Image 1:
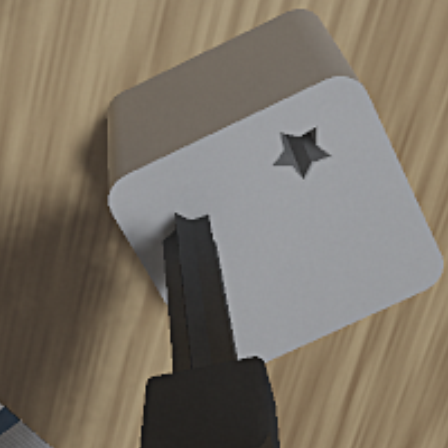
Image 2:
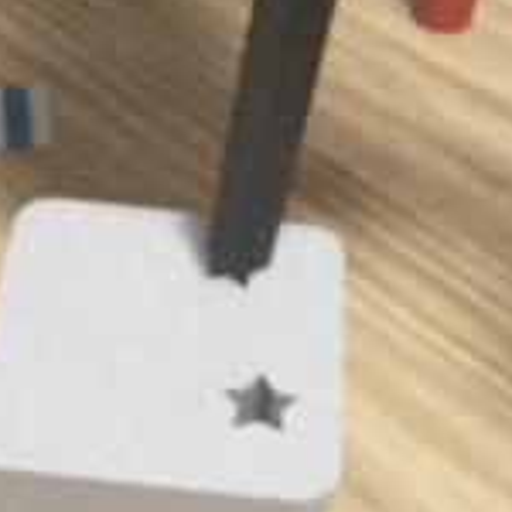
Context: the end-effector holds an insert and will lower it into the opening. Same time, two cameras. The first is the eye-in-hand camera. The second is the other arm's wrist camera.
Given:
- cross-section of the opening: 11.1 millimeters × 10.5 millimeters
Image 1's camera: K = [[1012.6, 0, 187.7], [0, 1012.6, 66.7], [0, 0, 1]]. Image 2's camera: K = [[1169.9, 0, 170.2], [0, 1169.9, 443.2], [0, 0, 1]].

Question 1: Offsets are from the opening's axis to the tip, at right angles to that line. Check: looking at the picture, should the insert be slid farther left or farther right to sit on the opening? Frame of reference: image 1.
Farther right
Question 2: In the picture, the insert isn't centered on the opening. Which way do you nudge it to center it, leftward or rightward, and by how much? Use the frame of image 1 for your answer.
Rightward, 24.3 mm
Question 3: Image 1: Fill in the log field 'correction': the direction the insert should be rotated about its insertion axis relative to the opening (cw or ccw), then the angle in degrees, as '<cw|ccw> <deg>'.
ccw 12
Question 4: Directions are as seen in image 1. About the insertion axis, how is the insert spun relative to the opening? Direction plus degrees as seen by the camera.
CW 12°
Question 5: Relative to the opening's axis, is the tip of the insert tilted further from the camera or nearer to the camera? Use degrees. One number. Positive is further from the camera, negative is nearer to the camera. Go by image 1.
+4
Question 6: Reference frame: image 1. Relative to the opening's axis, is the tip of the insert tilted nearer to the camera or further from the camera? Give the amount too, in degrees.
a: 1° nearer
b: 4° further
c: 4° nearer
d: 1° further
b
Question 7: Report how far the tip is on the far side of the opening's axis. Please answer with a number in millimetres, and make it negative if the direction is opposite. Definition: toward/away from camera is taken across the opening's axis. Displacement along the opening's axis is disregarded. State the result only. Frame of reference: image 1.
+10.0
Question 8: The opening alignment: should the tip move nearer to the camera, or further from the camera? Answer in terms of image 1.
Nearer
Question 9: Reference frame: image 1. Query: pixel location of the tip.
(190, 233)
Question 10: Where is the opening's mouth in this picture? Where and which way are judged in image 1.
(300, 153)
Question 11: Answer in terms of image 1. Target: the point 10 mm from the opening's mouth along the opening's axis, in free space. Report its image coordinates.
(311, 177)
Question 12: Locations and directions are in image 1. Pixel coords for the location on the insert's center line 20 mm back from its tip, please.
(197, 287)
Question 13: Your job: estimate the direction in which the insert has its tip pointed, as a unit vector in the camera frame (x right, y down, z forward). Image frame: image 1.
[-0.06, -0.31, 0.95]
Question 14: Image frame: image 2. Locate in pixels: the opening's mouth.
(259, 402)
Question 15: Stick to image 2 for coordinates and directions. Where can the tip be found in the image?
(234, 266)
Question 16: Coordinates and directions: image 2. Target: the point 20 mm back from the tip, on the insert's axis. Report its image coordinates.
(256, 164)
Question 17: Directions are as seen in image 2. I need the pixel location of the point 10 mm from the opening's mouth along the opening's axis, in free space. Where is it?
(267, 355)
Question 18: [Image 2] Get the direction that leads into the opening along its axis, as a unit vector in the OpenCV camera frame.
[-0.05, 0.60, 0.80]
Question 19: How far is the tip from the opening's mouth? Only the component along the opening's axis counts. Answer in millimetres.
0.4 mm
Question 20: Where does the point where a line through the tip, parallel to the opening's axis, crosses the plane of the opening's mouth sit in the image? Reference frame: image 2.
(234, 268)
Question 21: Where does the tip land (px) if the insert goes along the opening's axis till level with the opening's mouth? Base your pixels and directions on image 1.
(189, 232)
